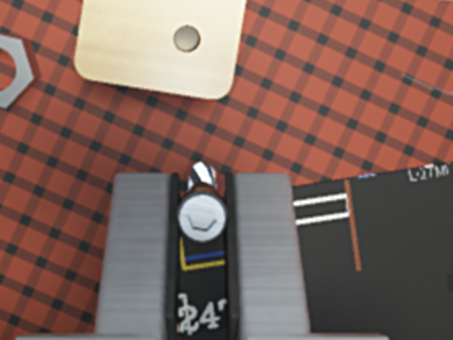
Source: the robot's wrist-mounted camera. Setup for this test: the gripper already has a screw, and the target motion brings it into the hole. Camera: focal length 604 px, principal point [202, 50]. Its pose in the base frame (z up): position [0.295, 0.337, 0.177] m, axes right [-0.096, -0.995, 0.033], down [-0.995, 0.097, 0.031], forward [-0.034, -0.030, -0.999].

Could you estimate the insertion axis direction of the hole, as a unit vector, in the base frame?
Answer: [0.00, 0.00, -1.00]
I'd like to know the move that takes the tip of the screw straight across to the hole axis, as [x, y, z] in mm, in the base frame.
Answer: [33.0, 0.5, 0.0]
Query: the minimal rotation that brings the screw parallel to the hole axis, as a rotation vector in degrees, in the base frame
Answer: [2, -2, 0]
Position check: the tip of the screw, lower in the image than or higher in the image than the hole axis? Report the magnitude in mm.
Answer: Lower, 33 mm
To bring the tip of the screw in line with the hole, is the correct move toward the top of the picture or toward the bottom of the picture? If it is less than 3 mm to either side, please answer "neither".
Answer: Up
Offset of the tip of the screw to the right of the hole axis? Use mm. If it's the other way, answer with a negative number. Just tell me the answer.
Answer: 4
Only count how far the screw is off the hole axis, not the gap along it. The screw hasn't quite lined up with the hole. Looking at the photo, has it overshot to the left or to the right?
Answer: It has overshot to the right.
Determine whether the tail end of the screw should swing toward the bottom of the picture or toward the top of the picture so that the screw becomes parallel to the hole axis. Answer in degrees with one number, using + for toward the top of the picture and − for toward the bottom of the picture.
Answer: -1
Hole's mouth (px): [187, 38]
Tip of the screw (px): [202, 174]
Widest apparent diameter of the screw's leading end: 24 px
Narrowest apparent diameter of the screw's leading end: 24 px
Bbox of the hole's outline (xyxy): [173, 24, 200, 52]
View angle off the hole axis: 1°
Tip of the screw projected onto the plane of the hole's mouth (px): [201, 172]
